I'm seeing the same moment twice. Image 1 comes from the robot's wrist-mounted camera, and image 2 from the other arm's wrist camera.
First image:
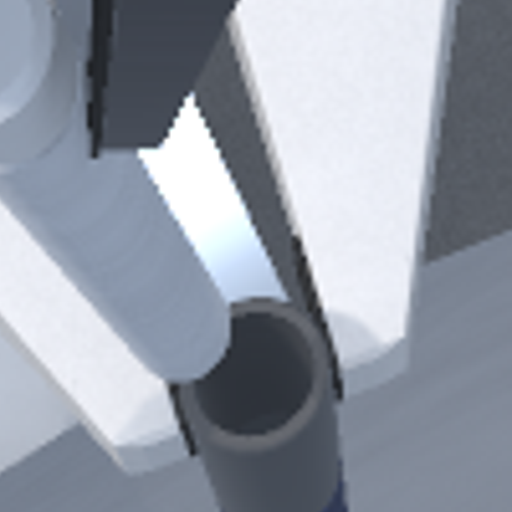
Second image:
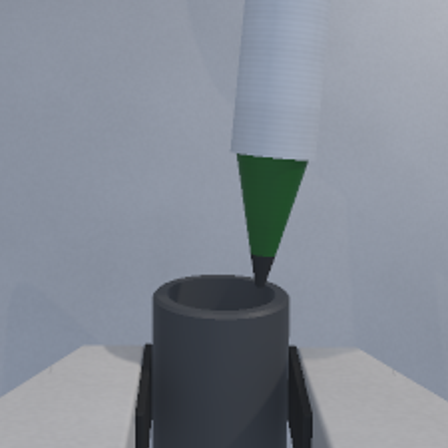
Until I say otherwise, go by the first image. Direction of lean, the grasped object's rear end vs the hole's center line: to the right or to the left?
Left
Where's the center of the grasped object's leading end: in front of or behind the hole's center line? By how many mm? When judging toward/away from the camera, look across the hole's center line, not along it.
2 mm behind
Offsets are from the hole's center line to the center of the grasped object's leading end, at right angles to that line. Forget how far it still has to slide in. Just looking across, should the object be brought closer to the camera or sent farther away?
closer
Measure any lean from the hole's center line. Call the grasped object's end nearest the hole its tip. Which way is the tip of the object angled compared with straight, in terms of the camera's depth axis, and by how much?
Away from the camera, 5°
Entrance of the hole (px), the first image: (253, 374)
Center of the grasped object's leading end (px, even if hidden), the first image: (206, 364)
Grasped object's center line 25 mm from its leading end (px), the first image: (162, 302)
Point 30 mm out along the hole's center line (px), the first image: (225, 257)
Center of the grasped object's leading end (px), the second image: (259, 287)
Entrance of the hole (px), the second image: (221, 292)
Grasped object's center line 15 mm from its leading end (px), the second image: (272, 154)
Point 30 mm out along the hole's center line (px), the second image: (224, 30)
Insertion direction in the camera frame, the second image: [-0.01, 0.99, 0.12]
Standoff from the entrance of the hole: 1 mm
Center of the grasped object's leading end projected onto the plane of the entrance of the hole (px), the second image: (259, 299)
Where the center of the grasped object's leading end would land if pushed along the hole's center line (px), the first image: (207, 369)
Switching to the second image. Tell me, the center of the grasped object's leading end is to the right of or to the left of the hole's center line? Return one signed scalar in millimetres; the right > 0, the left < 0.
4
